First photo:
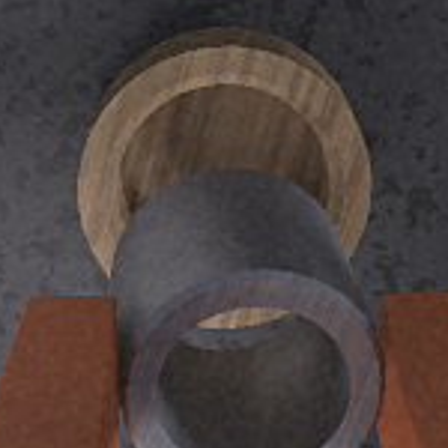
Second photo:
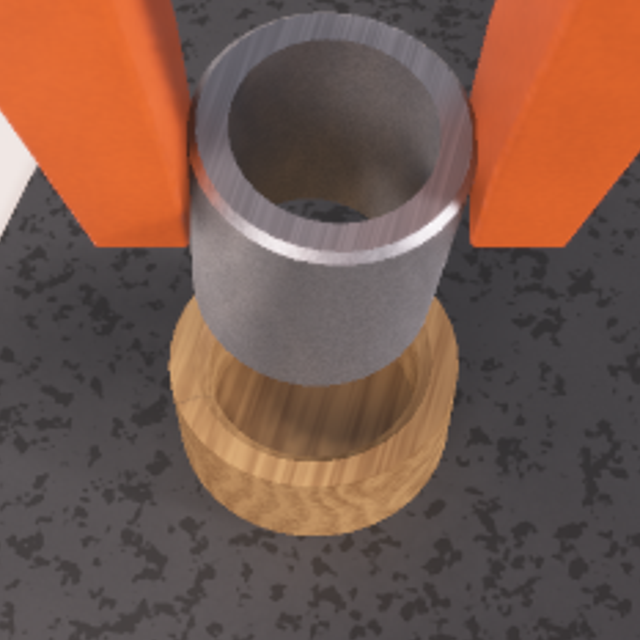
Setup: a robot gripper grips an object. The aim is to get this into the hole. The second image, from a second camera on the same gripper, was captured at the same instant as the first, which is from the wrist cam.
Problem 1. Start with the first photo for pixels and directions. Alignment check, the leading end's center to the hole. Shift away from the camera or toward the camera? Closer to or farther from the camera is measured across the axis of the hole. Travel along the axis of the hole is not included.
Toward
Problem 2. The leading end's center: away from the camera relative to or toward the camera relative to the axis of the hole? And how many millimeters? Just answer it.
4.2 mm away
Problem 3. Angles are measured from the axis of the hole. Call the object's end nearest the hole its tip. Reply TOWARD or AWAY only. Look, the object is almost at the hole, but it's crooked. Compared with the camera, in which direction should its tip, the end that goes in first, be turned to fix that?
AWAY
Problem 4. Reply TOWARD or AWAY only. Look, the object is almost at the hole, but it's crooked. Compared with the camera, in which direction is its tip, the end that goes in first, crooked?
TOWARD
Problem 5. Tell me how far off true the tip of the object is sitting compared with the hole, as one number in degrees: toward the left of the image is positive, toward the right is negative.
4°
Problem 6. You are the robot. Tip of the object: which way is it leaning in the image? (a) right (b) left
b
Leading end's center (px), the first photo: [226, 276]
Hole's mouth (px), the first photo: [222, 192]
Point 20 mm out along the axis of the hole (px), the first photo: [225, 233]
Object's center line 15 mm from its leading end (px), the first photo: [239, 332]
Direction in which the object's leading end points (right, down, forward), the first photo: [0.04, -0.48, 0.88]
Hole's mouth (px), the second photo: [313, 357]
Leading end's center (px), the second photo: [313, 275]
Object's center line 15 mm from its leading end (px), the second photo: [323, 207]
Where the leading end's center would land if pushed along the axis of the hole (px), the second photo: [314, 383]
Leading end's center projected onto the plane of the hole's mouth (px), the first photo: [223, 221]
